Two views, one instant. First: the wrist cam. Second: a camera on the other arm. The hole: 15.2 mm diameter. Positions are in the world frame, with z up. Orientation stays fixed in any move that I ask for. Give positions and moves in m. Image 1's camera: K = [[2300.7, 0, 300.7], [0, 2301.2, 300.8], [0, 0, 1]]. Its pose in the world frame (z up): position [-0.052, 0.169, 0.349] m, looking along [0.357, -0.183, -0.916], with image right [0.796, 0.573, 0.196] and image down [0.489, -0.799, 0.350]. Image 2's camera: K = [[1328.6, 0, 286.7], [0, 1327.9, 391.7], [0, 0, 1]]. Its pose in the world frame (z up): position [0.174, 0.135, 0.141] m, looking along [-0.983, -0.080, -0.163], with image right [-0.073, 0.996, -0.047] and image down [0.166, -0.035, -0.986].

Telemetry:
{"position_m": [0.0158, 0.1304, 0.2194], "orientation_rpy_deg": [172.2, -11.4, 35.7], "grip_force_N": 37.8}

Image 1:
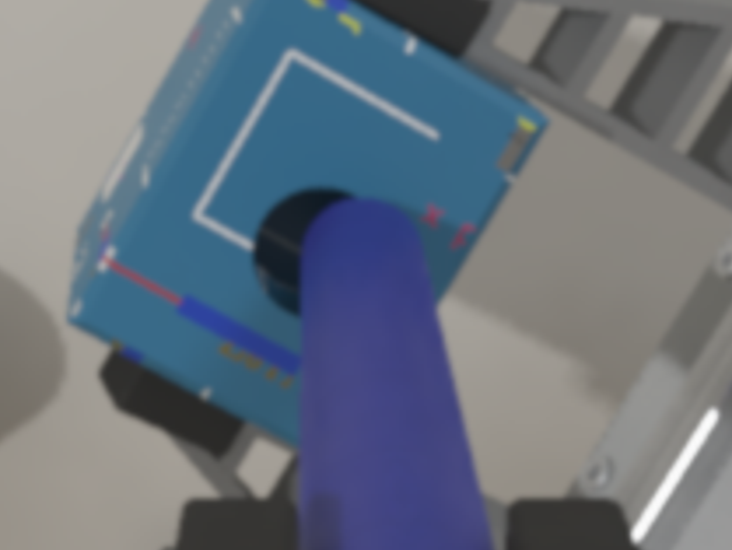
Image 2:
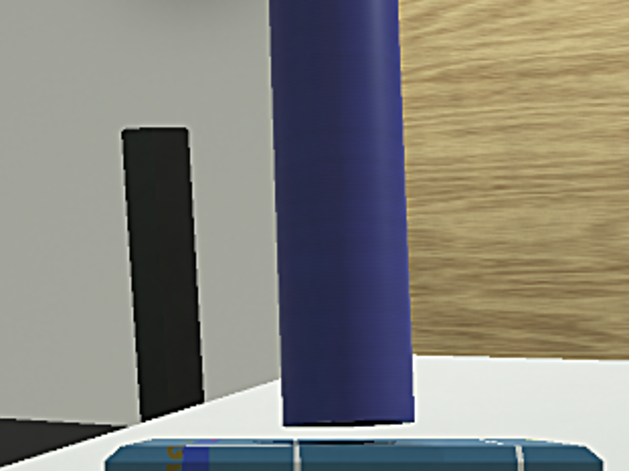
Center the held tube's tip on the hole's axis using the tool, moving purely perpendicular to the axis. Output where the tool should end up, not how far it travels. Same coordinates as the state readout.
[0.0122, 0.1278, 0.2188]
